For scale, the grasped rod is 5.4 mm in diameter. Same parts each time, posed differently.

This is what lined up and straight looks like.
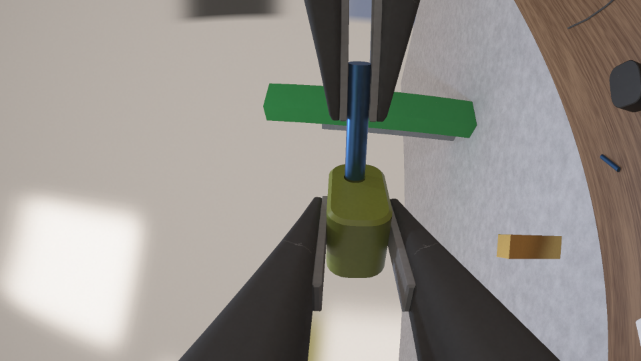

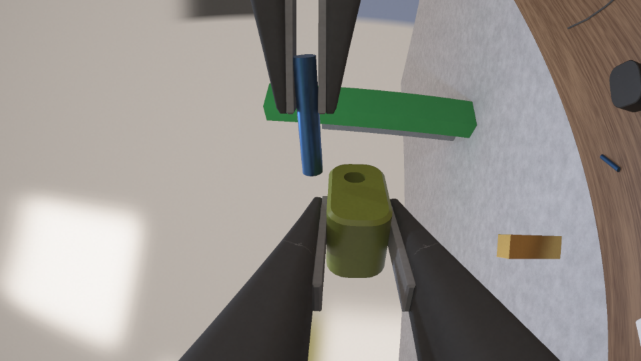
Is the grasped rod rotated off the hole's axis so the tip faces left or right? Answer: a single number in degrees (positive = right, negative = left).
2.9
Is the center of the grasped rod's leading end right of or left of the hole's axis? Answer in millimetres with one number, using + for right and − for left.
-11.2
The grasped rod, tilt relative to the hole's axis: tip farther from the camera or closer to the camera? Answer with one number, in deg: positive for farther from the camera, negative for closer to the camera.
-0.1
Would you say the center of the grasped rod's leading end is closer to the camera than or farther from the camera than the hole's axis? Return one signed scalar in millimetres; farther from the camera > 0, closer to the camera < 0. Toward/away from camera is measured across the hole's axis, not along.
-1.2
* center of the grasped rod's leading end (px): [312, 171]
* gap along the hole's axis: 2.3 mm
